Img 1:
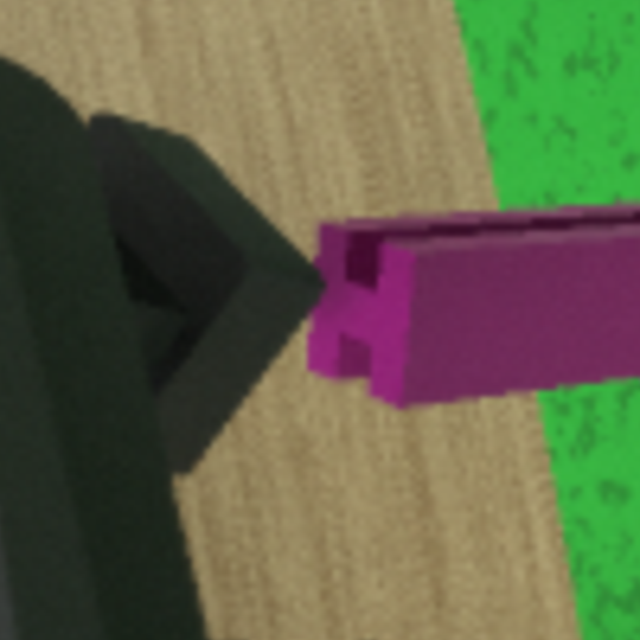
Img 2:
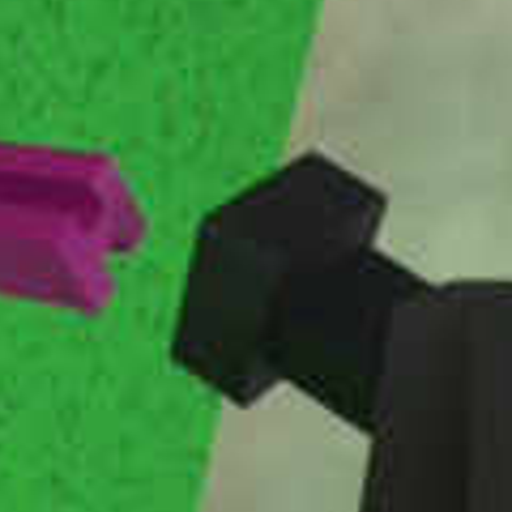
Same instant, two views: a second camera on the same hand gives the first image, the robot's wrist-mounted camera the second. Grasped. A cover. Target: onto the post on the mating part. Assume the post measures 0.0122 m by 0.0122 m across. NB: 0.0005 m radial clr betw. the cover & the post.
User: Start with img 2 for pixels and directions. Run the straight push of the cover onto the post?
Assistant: Not yet. Swing the cover's back end 21 deg toward the top of the picture and 5 deg toward the viewer, pivoting on its leading end. Turn it 25 deg anticlockwise, as seen from its back end. Move the cover 0.06 cm toward the bottom of the picture and 0.20 cm toward the viewer. Then slide it straight on.

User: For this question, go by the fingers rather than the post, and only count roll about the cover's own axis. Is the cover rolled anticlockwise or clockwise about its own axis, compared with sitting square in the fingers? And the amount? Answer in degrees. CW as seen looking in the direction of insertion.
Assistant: 1 deg clockwise
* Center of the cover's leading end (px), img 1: [183, 304]
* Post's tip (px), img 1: [358, 312]
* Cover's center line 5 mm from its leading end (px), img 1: [141, 295]
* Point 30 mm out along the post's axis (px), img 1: [26, 343]
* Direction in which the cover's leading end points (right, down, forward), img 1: [0.73, 0.13, 0.67]
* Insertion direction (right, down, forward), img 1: [0.91, -0.07, 0.40]
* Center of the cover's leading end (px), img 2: [240, 252]
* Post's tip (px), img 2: [103, 234]
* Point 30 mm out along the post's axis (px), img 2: [357, 279]
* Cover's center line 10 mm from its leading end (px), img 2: [317, 303]
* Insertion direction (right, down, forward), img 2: [-0.91, -0.22, 0.34]
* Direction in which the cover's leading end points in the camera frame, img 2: [-0.81, -0.55, 0.20]
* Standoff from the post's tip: 1.56 cm
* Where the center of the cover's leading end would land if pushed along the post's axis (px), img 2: [114, 231]
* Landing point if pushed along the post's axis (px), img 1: [347, 290]
